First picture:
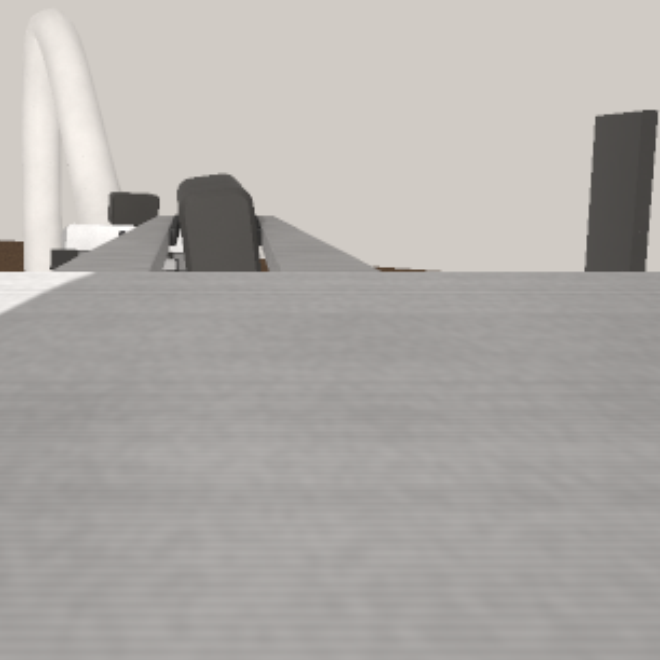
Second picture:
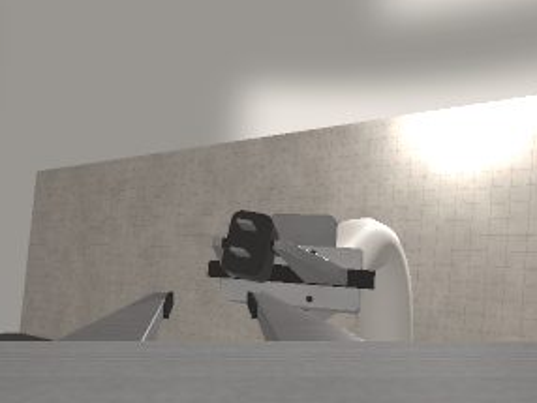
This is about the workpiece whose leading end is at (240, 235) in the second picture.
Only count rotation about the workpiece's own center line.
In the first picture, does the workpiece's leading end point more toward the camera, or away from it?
Away
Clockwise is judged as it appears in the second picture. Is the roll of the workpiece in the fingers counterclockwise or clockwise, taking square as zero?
Clockwise
